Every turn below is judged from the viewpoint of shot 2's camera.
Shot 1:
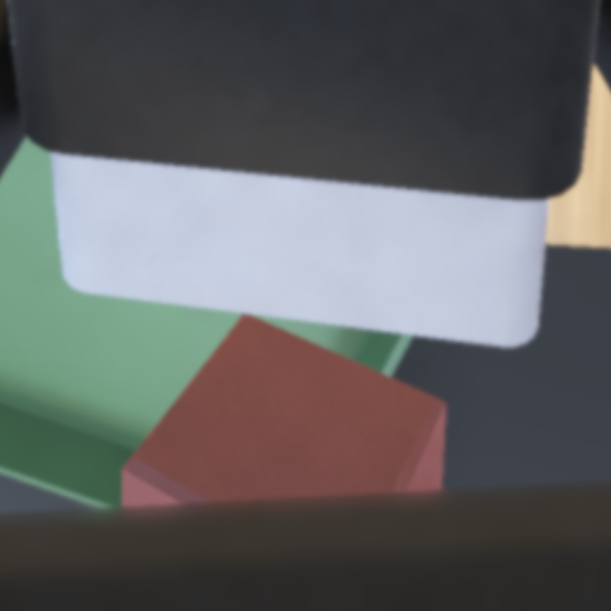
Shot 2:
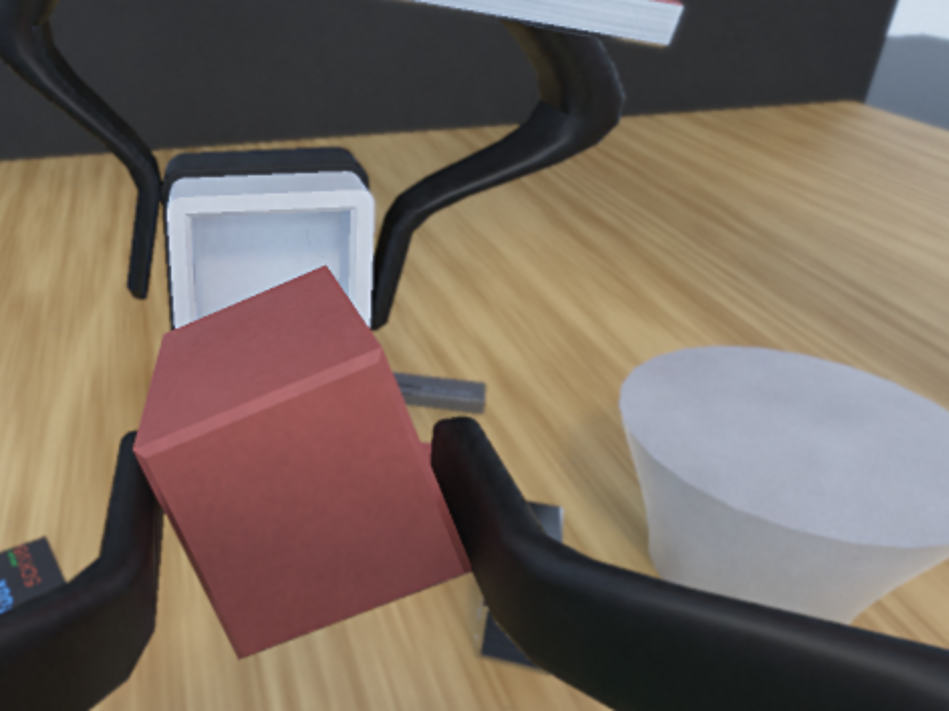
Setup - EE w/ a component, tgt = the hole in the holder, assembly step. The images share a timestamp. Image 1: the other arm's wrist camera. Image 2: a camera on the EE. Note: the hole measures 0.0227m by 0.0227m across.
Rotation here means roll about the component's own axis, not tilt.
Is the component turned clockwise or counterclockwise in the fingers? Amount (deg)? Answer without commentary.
Counterclockwise, 21°
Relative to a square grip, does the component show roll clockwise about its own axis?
No
